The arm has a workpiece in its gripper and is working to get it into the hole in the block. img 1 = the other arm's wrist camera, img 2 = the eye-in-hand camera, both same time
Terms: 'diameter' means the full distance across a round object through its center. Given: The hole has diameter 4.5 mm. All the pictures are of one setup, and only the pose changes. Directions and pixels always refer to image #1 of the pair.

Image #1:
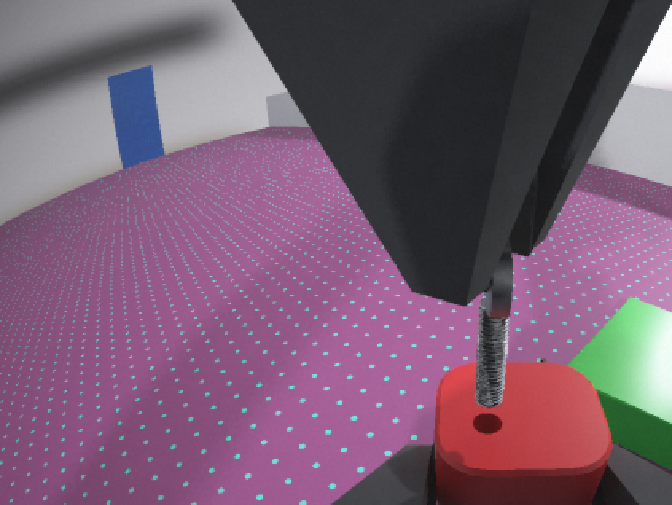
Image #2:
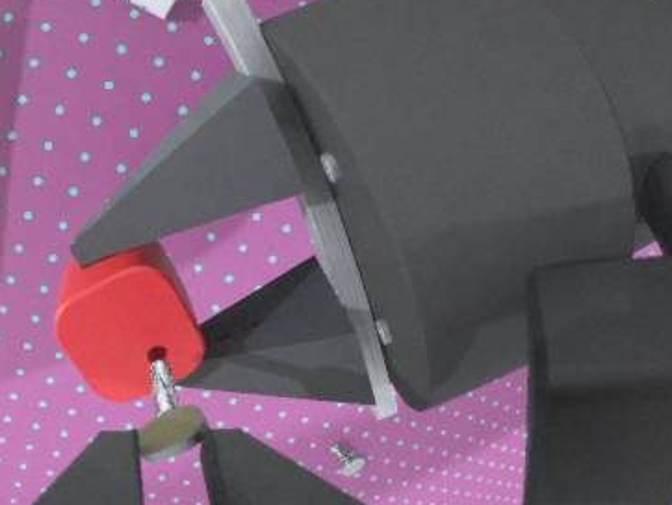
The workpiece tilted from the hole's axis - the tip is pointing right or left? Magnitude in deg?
0°
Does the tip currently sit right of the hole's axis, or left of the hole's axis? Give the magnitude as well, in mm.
0.0 mm
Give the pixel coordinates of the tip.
x=489, y=399
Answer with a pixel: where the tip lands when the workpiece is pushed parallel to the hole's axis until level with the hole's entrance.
x=487, y=423

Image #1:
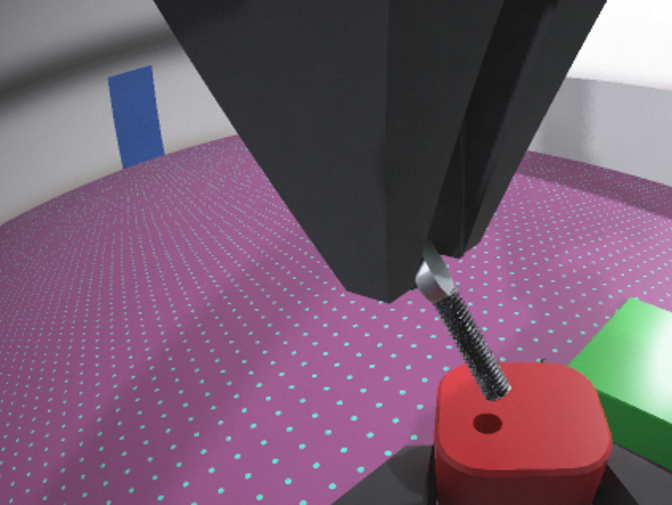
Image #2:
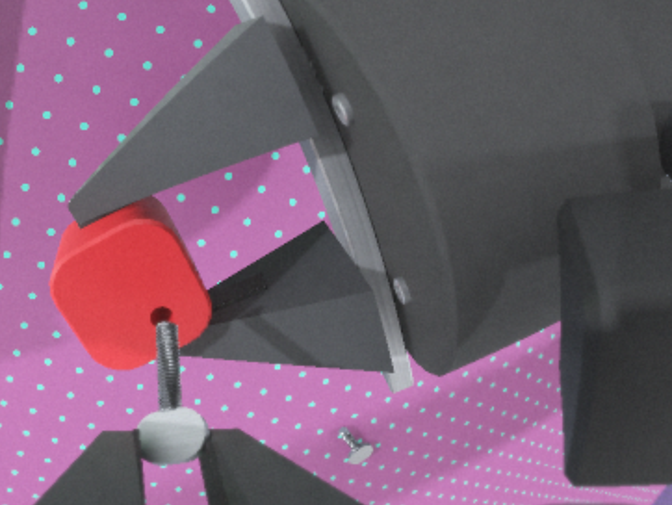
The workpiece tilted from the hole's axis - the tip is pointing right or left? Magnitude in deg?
right, 31°
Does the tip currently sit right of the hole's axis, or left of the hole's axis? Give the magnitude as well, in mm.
right, 1.3 mm
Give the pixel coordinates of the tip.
x=499, y=394
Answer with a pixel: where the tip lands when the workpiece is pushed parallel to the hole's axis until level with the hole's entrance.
x=496, y=427

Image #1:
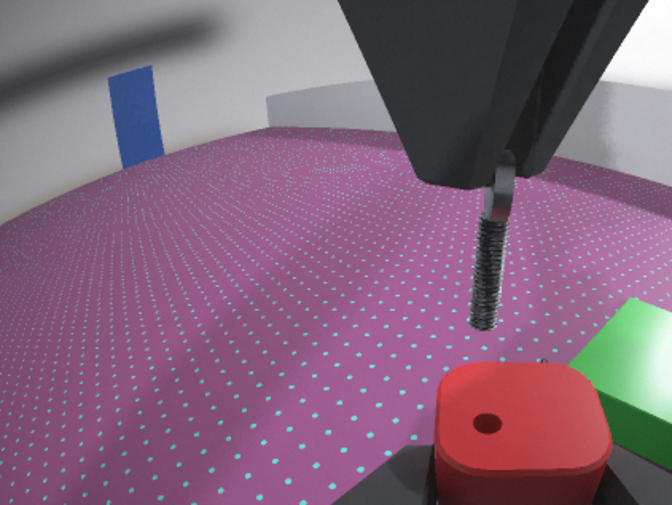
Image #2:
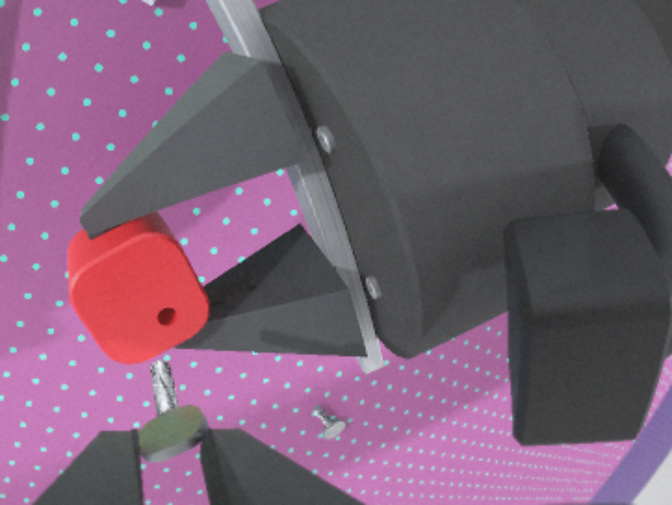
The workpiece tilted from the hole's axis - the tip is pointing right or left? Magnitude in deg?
left, 3°
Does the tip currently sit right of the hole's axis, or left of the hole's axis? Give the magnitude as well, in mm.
left, 1.5 mm
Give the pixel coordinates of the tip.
x=482, y=325
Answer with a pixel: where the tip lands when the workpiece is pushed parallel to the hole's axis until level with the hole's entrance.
x=479, y=400

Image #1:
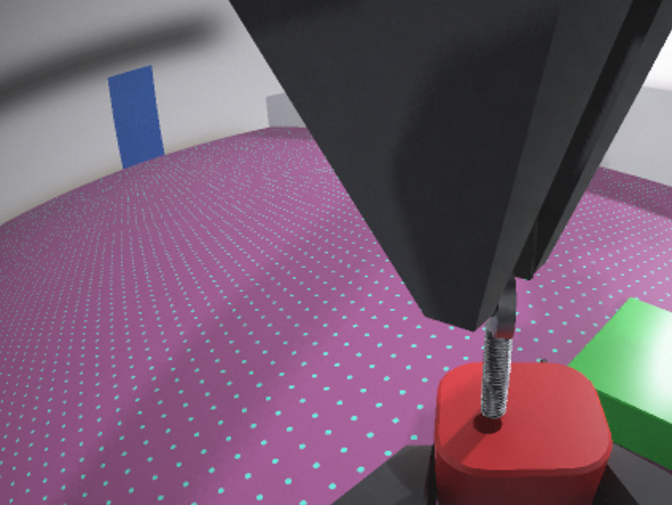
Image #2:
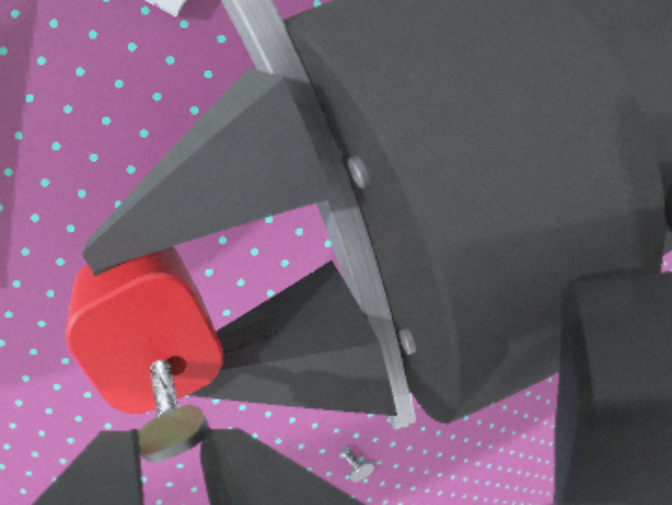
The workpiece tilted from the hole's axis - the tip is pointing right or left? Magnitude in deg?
0°
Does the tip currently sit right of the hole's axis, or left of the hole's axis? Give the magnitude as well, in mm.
right, 0.7 mm
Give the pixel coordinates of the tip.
x=493, y=410
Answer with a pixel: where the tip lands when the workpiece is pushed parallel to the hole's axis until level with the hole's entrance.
x=493, y=411

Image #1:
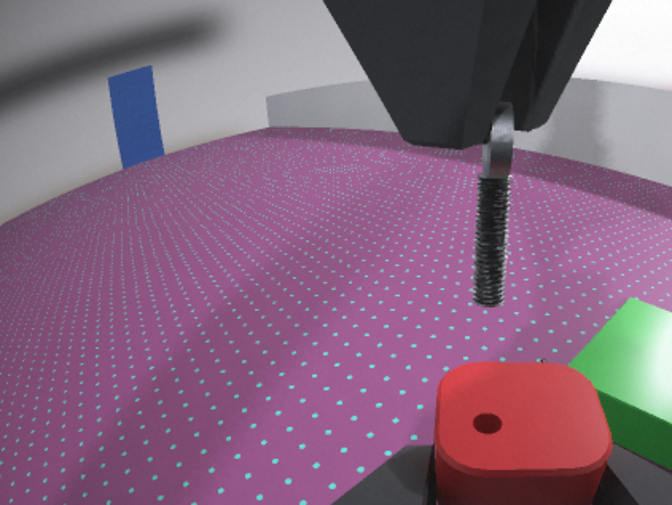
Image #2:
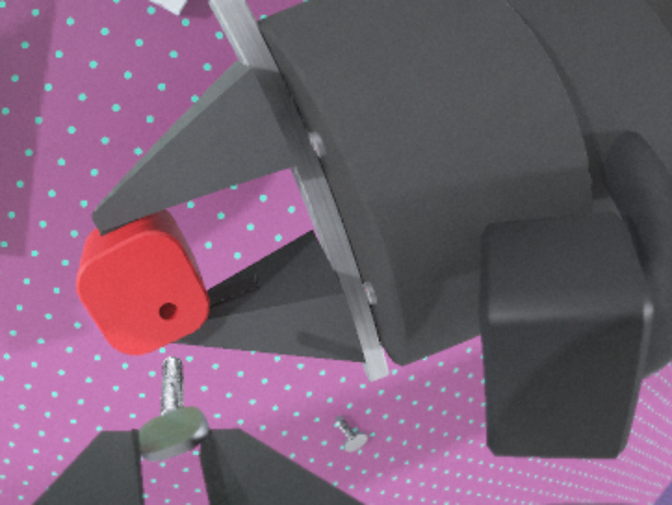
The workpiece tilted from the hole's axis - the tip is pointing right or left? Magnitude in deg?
0°
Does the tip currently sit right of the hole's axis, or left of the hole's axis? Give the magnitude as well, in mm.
left, 0.8 mm
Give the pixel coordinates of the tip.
x=488, y=301
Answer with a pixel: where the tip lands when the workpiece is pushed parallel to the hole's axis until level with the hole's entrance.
x=482, y=418
